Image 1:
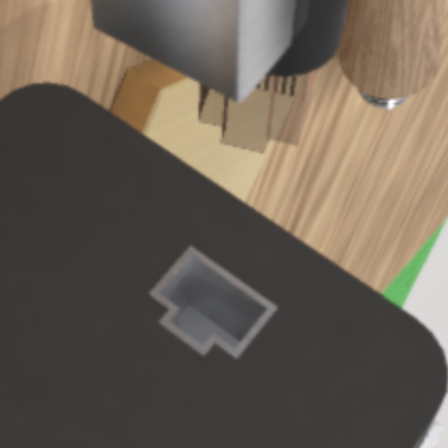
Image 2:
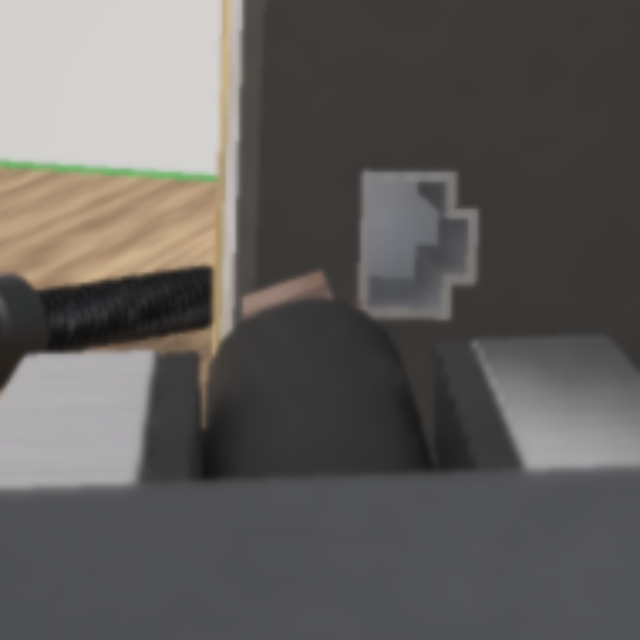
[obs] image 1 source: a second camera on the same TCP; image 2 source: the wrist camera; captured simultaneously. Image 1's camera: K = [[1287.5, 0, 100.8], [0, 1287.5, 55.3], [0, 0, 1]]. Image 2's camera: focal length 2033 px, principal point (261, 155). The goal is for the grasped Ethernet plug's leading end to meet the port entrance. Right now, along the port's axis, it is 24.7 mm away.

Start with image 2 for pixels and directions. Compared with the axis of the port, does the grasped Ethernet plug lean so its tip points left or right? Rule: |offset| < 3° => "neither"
Right
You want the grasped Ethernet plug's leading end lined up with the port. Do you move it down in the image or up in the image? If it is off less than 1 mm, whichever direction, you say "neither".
Up
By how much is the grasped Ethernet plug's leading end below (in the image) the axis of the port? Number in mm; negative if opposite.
+4
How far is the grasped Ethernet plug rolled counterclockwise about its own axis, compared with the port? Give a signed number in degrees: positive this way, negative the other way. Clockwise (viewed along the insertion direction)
+21
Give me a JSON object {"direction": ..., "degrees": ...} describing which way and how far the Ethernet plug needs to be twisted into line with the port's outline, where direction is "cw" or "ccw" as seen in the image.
{"direction": "cw", "degrees": 21}
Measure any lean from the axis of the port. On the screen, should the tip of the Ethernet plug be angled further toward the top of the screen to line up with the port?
No
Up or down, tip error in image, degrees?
Up 3°
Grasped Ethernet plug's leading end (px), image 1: (254, 113)
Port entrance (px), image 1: (212, 300)
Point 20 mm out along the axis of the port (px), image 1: (219, 224)
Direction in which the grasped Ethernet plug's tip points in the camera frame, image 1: [0.03, 0.66, 0.75]
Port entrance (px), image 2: (406, 245)
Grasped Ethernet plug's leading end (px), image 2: (306, 350)
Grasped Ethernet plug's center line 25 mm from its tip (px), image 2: (318, 455)
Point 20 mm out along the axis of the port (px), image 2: (446, 289)
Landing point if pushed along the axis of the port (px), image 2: (276, 287)
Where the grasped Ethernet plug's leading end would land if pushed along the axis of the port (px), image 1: (242, 216)
